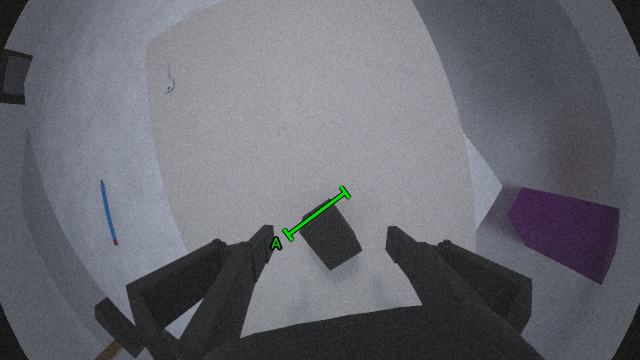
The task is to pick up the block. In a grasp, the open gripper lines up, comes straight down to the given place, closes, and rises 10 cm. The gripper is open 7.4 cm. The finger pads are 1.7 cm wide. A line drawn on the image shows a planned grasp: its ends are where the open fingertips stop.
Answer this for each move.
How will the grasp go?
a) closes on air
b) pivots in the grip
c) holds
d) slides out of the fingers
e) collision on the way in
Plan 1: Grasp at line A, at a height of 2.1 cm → c
